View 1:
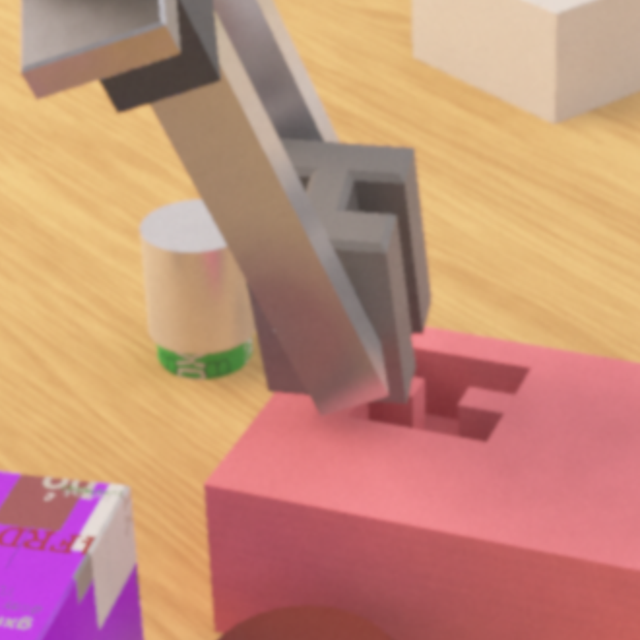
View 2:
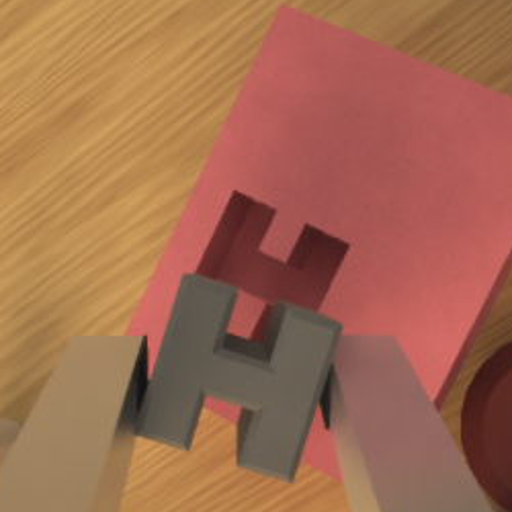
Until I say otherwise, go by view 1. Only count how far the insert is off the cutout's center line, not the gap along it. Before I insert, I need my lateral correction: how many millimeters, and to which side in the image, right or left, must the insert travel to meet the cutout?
16.8 mm, right

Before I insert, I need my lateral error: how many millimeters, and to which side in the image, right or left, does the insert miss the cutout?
16.8 mm, left

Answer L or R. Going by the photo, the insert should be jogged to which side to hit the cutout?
R

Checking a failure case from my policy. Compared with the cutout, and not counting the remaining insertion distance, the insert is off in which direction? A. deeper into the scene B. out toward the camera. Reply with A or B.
A

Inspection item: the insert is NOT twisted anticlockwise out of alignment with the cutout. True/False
False

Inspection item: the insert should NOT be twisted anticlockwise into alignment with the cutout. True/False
True

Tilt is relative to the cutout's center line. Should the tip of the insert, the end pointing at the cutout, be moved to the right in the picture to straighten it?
No

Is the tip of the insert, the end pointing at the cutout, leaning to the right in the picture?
Yes

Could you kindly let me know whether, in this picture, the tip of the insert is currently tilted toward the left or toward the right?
The tip is tilted toward the right.

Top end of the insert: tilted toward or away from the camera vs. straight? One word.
toward

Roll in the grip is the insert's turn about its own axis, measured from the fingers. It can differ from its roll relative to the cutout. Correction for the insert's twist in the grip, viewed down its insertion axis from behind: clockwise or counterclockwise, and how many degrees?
Counterclockwise 17.8°

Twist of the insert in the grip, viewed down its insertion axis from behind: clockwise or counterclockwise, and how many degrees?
Clockwise 17.8°
